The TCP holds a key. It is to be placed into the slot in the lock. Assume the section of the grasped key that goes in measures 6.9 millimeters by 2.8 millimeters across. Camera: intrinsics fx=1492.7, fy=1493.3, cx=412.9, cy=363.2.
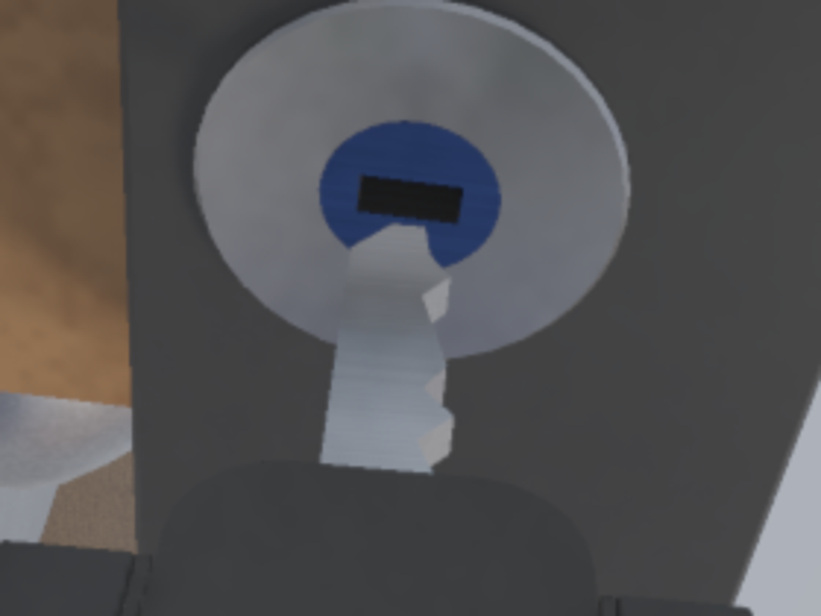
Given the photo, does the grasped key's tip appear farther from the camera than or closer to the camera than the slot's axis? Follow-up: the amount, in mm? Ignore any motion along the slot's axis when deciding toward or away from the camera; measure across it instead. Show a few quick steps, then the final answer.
Tip at (406, 243), slot at (409, 199)
Gap along the axis ≈ 9.3 mm
Pushed straight in, it lands at (417, 163)
Its miss has a component of 36.9 px closer to the camera
Scale that way ≈ 11.89 px/mm
Offset = 36.9 / 11.89 = 3.1 mm
Answer: Closer, 3.1 mm
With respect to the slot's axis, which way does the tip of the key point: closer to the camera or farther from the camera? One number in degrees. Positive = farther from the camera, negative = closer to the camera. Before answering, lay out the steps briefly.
If it were straight, the key would be seen about 37° from end-on
It's seen about 35° from end-on
Its back end leans 37 - 35 = 2° closer to the camera, so its tip points farther from the camera
Answer: 2
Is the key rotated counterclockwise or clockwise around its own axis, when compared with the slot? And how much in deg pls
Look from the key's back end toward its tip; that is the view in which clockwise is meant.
Counterclockwise, 1 deg
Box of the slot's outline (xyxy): [356, 173, 464, 224]
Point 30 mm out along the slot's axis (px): (368, 511)
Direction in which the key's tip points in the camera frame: [0.05, -0.63, 0.77]
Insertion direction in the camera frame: [0.07, -0.66, 0.75]
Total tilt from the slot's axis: 3 deg
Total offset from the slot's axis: 3.1 mm
